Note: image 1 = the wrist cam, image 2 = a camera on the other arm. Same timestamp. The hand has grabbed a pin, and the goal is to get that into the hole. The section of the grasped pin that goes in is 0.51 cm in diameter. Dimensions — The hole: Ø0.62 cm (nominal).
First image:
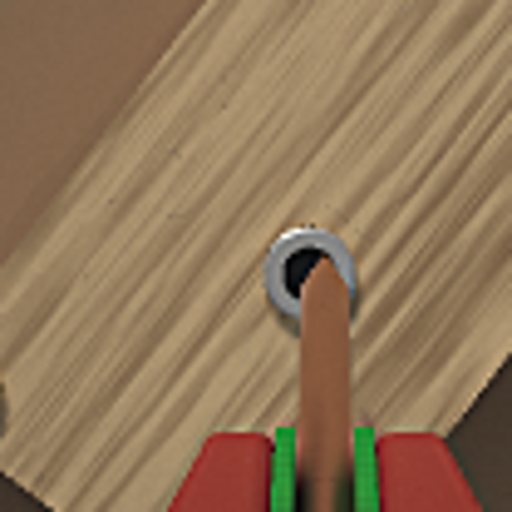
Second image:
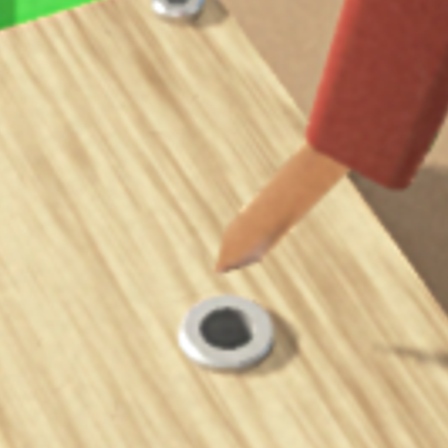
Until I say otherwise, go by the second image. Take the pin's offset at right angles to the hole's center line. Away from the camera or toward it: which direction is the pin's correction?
Toward the camera.
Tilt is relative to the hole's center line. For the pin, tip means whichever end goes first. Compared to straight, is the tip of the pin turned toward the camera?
No
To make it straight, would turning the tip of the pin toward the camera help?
Yes
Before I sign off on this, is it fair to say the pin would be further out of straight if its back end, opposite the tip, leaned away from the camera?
No
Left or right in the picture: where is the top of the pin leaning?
Right
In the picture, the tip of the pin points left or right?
left
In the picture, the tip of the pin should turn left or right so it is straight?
right
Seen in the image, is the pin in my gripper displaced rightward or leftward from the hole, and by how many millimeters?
Leftward, 1.1 mm
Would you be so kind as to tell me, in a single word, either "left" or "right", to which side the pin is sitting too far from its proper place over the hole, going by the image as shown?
left
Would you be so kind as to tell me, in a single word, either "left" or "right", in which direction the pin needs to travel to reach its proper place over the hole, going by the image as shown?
right
